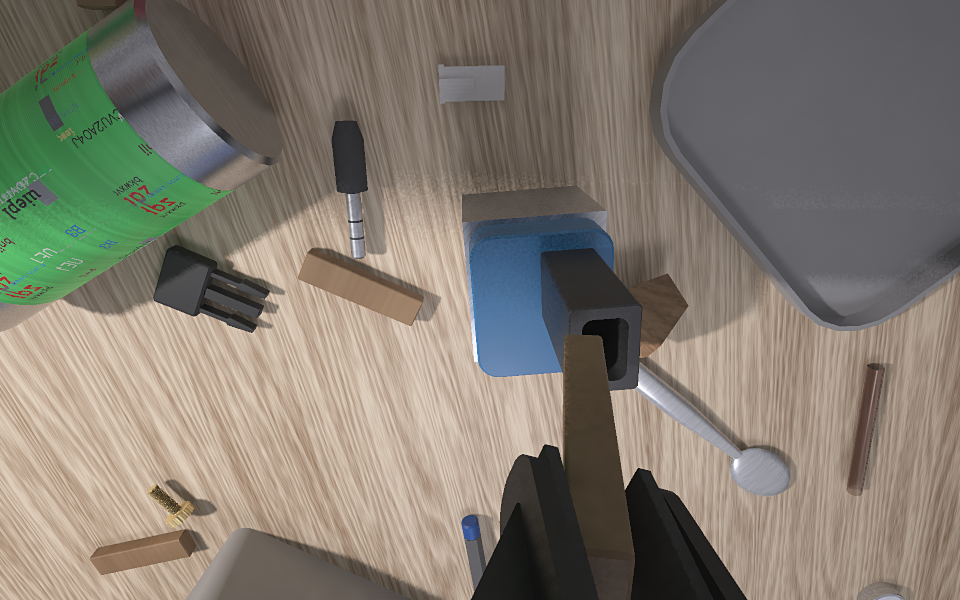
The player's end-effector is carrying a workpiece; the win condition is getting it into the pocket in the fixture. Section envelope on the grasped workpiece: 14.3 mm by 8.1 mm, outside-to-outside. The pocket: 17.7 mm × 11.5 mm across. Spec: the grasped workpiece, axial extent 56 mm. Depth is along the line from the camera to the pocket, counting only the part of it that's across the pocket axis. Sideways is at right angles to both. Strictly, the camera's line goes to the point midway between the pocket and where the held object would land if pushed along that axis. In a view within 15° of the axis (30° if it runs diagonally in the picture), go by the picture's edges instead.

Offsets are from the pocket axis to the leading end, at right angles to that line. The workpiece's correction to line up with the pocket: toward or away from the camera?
Away
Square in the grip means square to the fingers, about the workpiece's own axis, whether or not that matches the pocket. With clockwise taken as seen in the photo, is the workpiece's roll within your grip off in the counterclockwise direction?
Yes
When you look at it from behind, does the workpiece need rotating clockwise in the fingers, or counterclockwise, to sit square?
clockwise
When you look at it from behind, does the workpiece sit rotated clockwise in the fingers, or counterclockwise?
counterclockwise
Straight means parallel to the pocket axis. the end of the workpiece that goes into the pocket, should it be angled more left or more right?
left
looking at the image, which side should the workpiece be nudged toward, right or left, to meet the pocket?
right
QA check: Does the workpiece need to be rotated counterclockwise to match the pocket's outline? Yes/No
Yes
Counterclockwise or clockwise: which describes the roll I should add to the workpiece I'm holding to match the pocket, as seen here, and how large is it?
Counterclockwise, 2°.
